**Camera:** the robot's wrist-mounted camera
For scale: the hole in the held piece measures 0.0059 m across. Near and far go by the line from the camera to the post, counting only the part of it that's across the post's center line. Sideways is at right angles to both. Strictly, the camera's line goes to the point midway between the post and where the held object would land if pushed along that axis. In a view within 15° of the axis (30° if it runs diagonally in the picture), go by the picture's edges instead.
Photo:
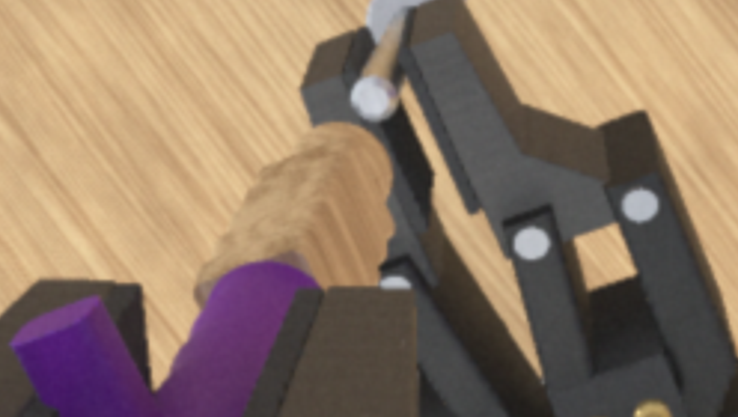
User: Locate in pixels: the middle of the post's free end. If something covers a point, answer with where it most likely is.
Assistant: [373, 100]

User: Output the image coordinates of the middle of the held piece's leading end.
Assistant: [339, 172]

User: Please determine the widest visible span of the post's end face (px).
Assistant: 30 px

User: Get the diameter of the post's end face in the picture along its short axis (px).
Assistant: 29 px

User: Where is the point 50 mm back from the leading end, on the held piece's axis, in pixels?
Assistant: [236, 400]

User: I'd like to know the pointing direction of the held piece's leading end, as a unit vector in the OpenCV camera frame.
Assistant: [0.03, -0.37, 0.93]

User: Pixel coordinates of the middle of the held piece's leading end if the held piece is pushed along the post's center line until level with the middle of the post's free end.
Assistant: [373, 100]

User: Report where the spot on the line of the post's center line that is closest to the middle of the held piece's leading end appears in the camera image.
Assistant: [339, 172]

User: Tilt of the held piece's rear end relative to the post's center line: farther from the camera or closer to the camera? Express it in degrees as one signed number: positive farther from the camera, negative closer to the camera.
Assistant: 0

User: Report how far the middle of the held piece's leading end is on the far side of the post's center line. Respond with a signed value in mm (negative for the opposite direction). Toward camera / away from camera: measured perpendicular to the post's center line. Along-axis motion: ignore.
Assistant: 0.0
